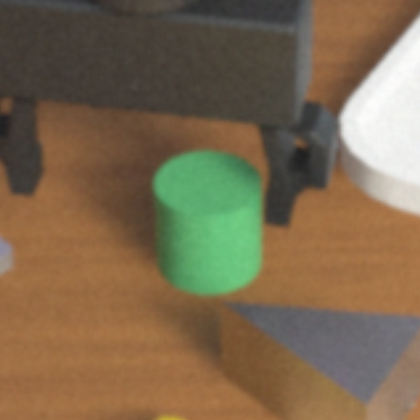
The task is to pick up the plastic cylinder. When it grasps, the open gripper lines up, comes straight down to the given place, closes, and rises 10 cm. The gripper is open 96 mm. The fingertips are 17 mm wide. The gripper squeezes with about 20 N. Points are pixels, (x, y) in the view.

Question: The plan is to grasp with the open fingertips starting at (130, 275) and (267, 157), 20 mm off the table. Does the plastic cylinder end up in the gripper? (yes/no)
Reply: yes
